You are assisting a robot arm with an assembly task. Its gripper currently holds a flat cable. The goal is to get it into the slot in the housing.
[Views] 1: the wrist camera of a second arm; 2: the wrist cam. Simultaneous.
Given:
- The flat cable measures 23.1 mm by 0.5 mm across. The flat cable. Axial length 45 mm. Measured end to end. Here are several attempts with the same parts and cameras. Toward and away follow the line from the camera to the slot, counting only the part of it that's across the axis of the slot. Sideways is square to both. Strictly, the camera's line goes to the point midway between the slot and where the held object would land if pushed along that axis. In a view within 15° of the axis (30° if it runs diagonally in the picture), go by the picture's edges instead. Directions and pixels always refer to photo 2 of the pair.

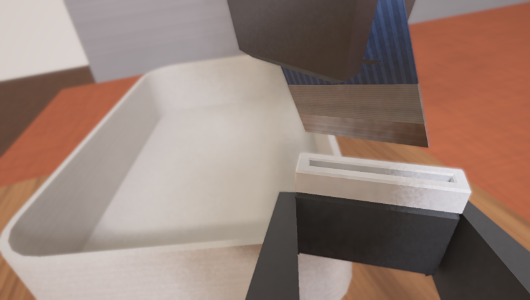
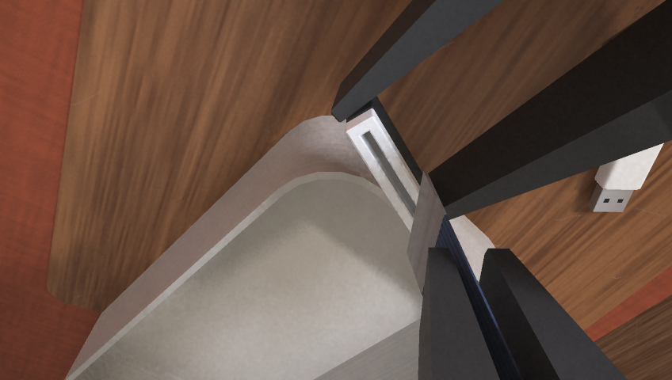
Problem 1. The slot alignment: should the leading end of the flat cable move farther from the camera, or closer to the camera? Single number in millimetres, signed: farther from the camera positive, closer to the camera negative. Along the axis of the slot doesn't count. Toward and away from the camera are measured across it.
-3.9

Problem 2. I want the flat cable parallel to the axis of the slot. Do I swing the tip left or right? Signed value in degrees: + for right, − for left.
7

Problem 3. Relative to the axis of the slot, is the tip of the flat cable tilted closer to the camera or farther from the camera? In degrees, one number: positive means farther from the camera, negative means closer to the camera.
-20

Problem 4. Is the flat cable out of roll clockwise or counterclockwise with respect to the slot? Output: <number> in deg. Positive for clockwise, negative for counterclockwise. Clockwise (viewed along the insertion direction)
31

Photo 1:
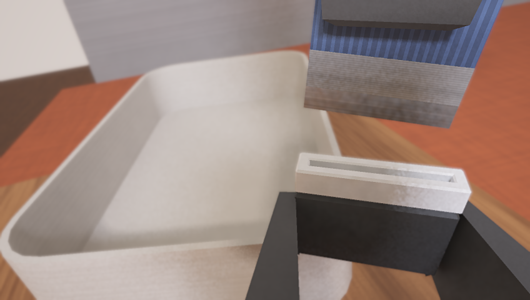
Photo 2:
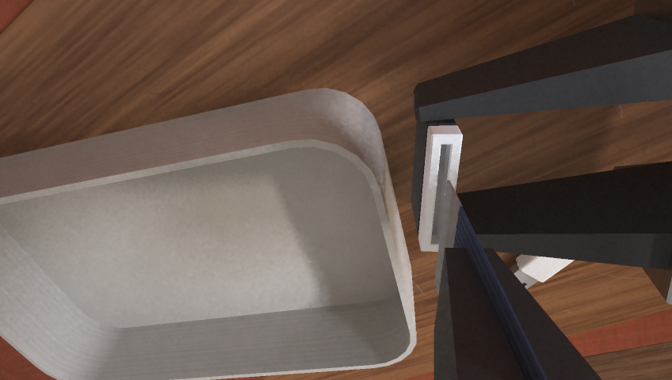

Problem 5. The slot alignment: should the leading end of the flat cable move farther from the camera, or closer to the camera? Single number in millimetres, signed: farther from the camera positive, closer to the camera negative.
-1.9

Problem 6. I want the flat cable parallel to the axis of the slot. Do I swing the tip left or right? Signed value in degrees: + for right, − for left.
2

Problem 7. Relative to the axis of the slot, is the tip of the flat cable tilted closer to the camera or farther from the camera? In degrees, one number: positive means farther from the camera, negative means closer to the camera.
3

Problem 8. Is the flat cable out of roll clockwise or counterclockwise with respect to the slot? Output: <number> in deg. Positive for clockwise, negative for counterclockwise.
1

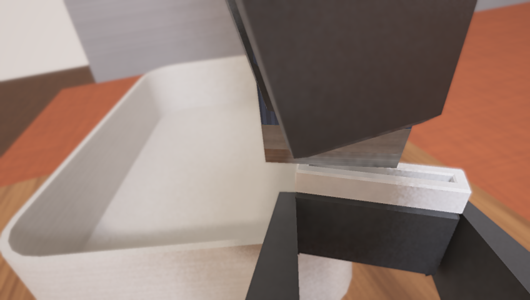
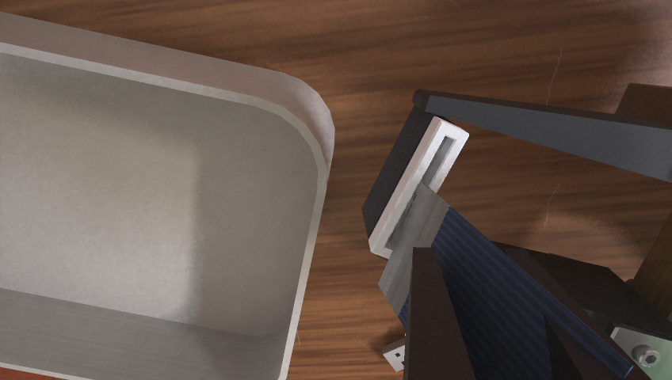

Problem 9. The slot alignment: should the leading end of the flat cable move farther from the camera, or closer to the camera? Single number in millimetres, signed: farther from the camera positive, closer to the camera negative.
-5.9

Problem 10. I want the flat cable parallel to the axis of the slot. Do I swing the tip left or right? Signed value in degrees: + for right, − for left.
11

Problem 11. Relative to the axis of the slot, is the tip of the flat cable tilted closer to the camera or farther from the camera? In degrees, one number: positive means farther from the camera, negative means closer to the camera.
-12

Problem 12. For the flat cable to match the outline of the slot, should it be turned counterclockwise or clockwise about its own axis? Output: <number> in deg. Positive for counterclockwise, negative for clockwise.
-6

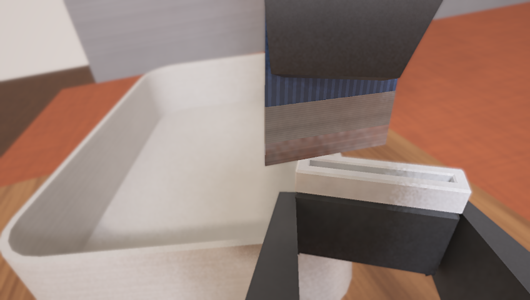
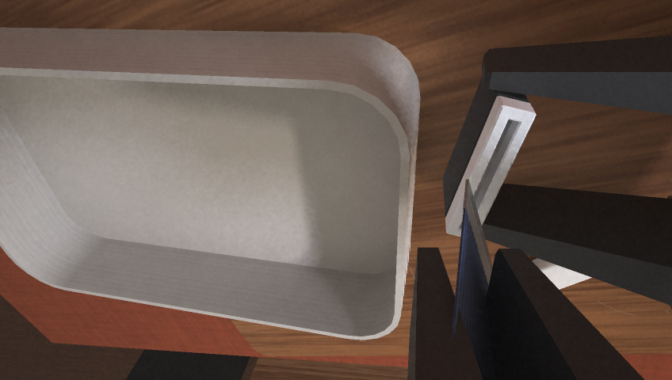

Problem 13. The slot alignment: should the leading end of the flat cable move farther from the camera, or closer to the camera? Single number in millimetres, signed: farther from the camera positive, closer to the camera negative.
-8.8

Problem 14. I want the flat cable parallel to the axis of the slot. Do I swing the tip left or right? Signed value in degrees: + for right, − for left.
-6

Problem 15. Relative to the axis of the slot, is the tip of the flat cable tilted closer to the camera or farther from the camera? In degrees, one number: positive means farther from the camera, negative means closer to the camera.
4

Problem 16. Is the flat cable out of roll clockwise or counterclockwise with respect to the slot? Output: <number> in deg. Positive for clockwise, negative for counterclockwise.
-33

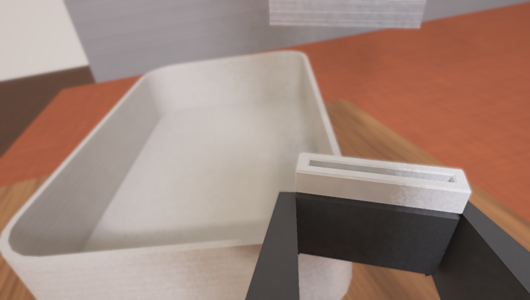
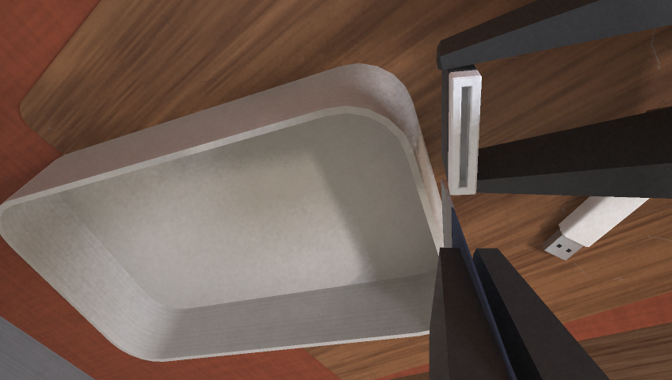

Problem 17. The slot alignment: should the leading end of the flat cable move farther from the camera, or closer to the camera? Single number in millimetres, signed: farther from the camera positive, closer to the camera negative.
-7.3

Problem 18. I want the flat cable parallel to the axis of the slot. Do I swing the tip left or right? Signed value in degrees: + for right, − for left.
4

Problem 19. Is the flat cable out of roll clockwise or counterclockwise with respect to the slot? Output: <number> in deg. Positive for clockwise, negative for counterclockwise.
-2

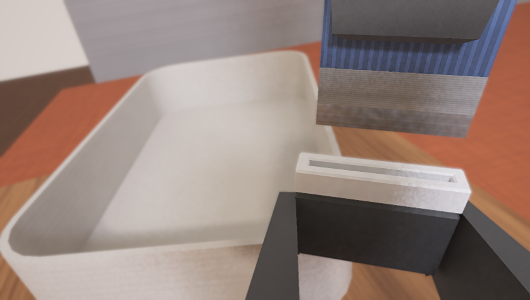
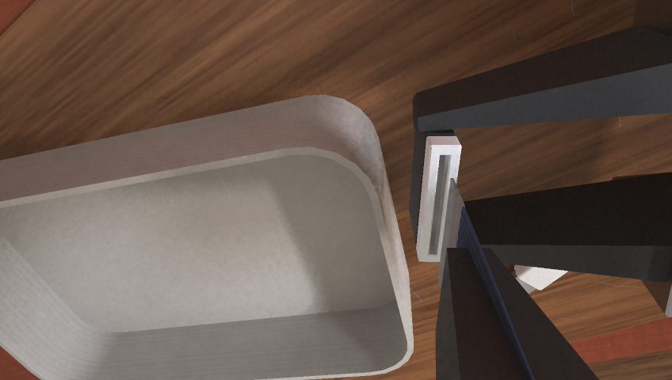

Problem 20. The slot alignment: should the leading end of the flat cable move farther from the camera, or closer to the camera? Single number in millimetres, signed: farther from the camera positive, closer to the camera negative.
0.0

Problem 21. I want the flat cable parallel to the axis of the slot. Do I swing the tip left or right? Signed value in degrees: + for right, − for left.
0

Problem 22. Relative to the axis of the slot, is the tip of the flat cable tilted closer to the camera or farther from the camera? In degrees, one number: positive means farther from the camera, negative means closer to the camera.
0

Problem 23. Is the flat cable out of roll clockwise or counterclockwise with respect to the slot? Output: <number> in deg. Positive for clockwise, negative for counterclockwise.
0
